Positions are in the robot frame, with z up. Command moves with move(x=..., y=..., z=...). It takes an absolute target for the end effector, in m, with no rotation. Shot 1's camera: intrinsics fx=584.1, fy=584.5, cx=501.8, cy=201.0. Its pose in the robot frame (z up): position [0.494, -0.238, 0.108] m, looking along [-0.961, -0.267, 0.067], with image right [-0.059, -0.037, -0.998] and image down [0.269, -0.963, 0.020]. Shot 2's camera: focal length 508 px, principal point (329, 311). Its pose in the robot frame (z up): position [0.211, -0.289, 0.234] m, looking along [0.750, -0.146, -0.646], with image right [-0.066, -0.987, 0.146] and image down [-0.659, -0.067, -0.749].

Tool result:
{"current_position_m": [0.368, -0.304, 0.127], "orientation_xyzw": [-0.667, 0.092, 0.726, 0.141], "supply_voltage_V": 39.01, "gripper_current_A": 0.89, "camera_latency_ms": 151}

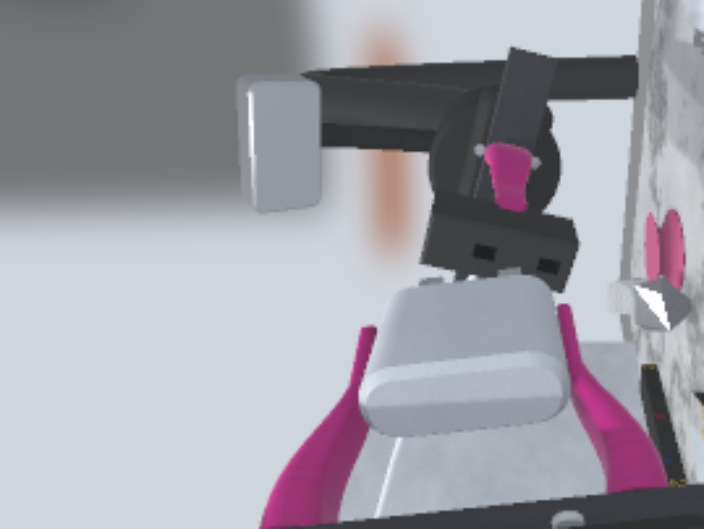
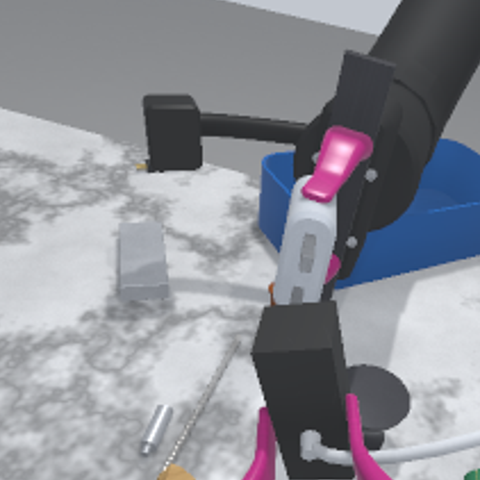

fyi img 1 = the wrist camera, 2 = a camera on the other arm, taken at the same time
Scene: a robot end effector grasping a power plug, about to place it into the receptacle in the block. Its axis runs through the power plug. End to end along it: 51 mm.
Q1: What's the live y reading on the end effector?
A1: -0.304
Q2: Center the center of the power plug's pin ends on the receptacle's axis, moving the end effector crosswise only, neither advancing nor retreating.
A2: move(x=0.366, y=-0.314, z=0.113)
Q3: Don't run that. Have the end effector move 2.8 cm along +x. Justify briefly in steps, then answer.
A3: Now at [0.368, -0.304, 0.127]
Move by [0.028, 0.000, 0.000]
x: 0.368 + 0.028 = 0.396
y: -0.304 + 0.000 = -0.304
z: 0.127 + 0.000 = 0.127
=> move(x=0.396, y=-0.304, z=0.127)
